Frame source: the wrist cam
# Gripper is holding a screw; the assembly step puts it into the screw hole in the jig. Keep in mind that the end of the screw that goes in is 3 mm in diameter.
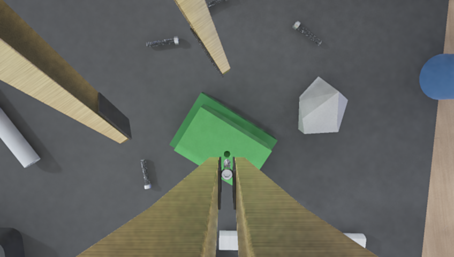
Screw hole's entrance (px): x=227, y=154
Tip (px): x=227, y=161
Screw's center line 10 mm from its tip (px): x=227, y=168
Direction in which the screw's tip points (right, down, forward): [0.00, -0.16, 0.99]
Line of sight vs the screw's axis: 16°
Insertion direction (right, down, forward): [0.00, -0.16, 0.99]
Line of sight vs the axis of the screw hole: 14°

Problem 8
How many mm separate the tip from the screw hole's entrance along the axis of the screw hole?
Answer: Can't tell exactly when looking along the axis: roughly 3 to 19 mm. A look from the side would help.
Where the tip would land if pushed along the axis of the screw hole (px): x=227, y=153

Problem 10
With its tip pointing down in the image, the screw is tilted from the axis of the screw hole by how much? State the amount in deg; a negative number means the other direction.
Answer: 0
